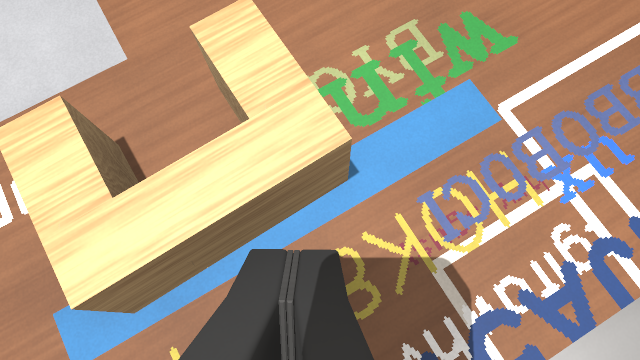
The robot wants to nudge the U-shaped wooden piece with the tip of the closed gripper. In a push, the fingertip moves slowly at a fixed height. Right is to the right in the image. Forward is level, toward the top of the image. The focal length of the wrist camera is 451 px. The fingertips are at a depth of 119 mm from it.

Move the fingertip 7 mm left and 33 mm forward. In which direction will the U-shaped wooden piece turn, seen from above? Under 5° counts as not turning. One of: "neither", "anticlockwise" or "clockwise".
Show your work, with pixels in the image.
The push goes from [294, 283] to [273, 166].
In the image, it goes mostly up.
The center of mass is at [197, 170]. Projected to the push's height, it's at [205, 180].
The push's line passes right of the center of mass.
Pushing up, right of the center of mass, turns it counterclockwise.
Answer: anticlockwise

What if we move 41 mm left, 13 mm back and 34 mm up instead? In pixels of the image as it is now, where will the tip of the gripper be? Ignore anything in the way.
[61, 336]
